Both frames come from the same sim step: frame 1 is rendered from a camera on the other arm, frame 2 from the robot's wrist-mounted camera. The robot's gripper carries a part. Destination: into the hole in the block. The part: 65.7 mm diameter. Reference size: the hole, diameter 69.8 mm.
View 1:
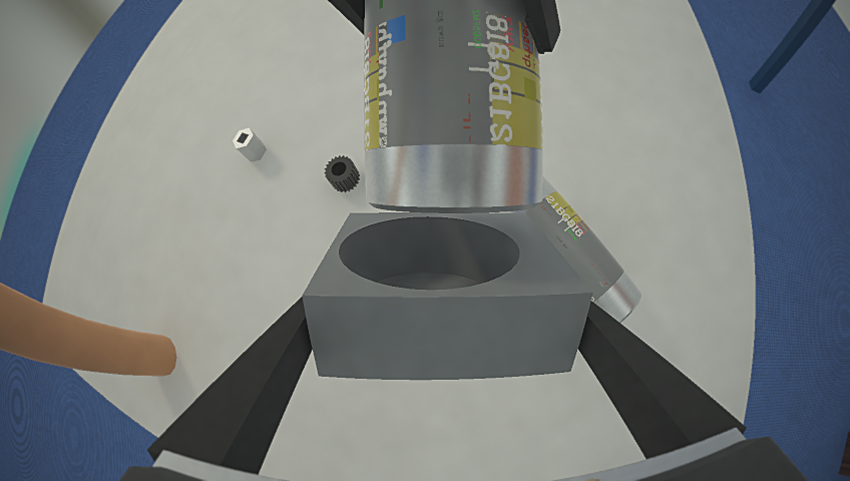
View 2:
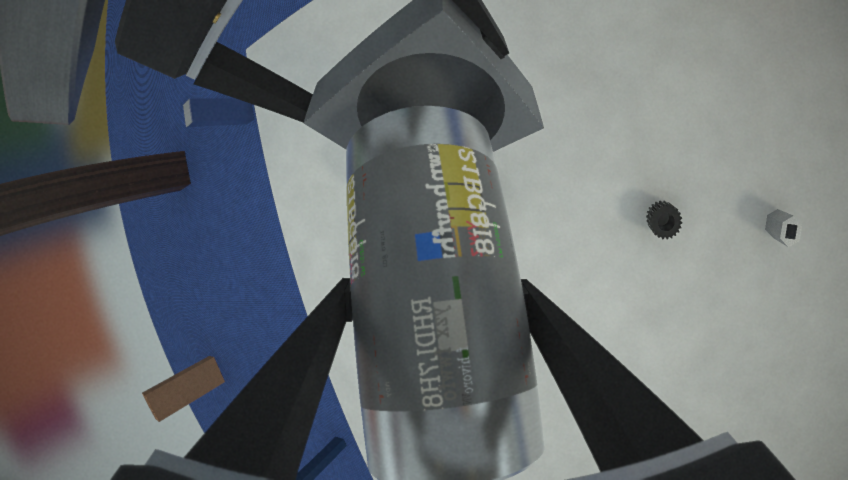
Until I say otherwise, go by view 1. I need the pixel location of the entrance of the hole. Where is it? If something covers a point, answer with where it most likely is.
[429, 244]
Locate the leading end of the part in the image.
[454, 203]
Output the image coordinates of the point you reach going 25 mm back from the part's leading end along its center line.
[453, 136]
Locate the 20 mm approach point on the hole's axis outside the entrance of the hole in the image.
[429, 194]
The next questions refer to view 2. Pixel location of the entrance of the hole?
[430, 114]
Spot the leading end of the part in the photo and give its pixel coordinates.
[418, 150]
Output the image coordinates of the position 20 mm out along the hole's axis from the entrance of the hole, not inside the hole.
[430, 145]
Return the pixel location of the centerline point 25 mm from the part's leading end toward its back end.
[424, 198]
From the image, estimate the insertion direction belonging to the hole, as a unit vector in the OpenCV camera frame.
[0.02, -0.89, 0.46]
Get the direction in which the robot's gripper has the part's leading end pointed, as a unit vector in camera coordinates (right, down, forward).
[-0.11, -0.93, 0.34]
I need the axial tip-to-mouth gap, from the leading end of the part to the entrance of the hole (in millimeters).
16
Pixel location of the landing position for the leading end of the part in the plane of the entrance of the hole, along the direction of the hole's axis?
[418, 125]
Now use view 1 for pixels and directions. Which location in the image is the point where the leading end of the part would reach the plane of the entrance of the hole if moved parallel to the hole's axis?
[452, 243]
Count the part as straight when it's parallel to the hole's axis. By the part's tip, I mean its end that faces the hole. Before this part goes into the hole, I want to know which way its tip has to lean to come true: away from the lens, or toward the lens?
Away from the lens
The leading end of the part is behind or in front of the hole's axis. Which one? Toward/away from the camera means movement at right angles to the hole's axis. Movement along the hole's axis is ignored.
behind
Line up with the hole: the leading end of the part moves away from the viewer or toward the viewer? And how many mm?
2 mm toward
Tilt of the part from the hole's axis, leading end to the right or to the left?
right
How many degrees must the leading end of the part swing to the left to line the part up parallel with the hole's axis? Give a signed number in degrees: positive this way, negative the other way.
+2
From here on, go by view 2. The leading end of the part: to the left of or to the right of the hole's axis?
left
